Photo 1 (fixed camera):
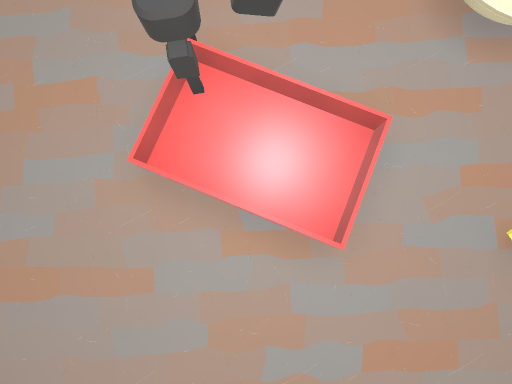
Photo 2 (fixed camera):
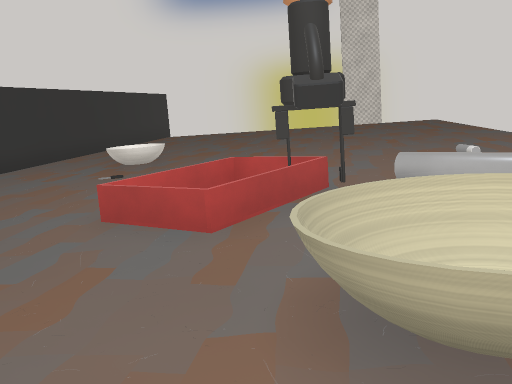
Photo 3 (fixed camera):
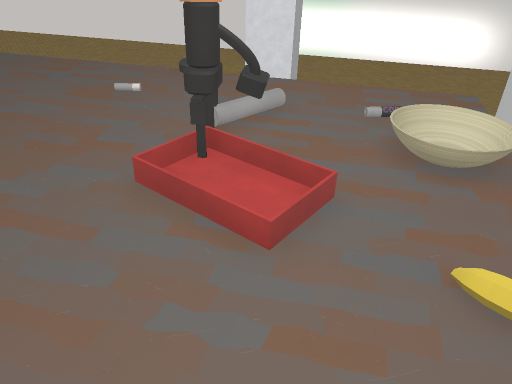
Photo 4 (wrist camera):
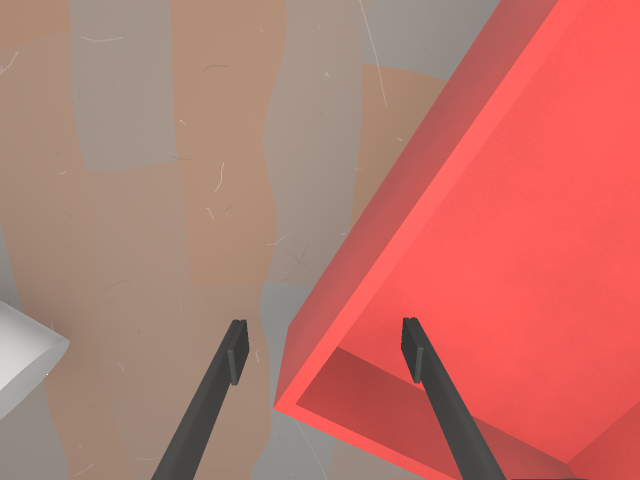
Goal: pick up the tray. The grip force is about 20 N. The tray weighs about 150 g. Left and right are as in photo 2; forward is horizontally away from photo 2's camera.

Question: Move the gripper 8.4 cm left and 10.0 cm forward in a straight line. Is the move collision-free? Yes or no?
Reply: No
